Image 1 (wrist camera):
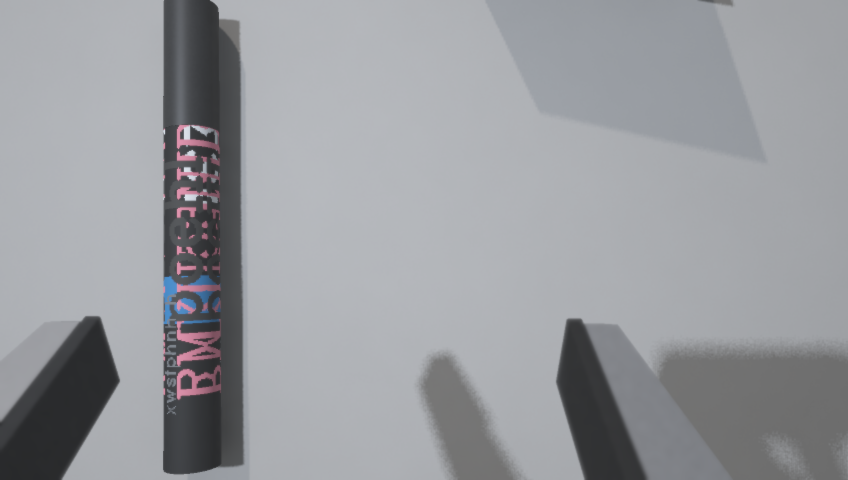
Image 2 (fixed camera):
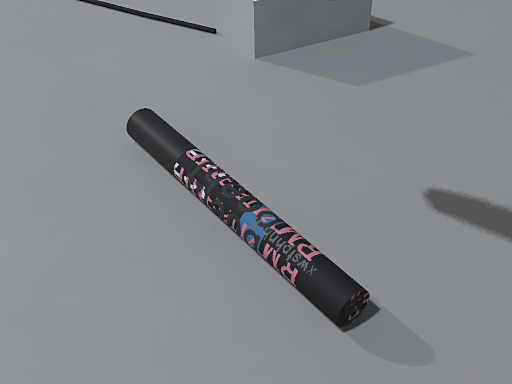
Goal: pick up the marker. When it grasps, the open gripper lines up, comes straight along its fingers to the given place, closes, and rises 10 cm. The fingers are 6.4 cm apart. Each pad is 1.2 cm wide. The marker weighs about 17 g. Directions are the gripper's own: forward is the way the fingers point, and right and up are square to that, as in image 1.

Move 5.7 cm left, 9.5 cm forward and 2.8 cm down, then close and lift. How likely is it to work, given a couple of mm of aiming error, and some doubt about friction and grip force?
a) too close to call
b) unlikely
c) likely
c
